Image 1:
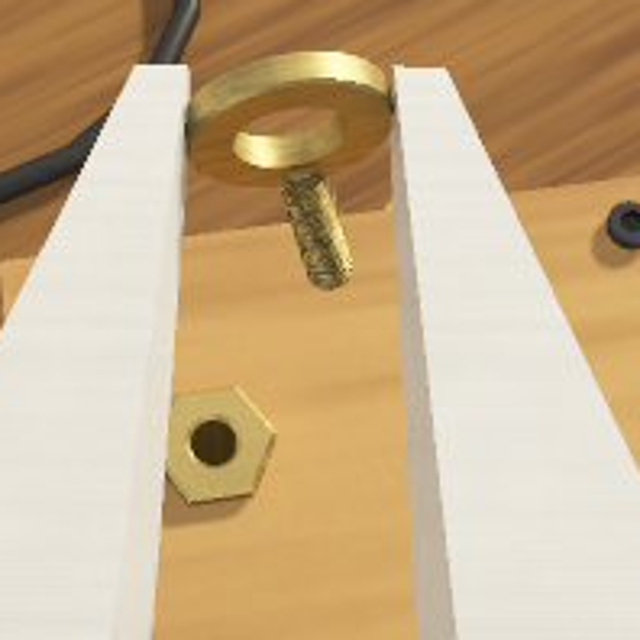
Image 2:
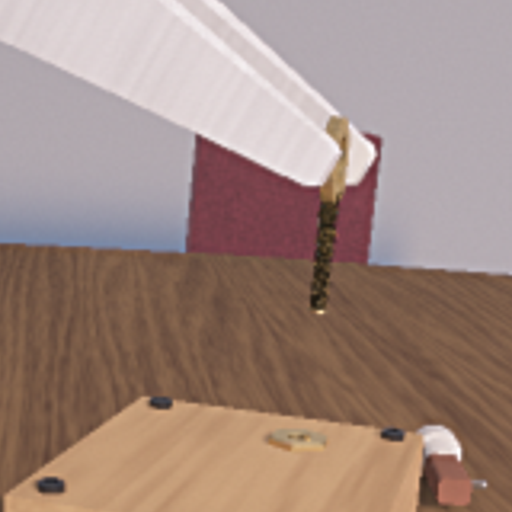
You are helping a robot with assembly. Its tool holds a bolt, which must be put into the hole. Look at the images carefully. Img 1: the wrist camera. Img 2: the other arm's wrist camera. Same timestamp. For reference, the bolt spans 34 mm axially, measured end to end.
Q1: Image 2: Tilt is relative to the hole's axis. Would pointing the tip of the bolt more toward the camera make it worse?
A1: Yes
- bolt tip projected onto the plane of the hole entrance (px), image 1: [315, 391]
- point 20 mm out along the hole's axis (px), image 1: [214, 347]
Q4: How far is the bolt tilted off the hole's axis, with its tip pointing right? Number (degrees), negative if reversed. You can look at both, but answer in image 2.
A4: 0
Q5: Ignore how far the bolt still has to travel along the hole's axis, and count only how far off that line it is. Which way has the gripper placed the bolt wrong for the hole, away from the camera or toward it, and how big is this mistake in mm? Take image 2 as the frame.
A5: Toward the camera, 10.4 mm.
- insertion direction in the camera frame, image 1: [-0.03, 0.63, 0.78]
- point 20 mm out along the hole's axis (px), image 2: [308, 327]
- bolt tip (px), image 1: [329, 268]
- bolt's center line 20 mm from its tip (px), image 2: [330, 194]
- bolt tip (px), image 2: [317, 311]
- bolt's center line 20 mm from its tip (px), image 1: [299, 160]
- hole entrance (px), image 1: [213, 440]
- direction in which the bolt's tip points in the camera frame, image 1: [0.13, 0.58, 0.80]
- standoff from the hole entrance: 24.9 mm
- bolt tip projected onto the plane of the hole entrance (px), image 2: [304, 452]
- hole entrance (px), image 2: [299, 435]
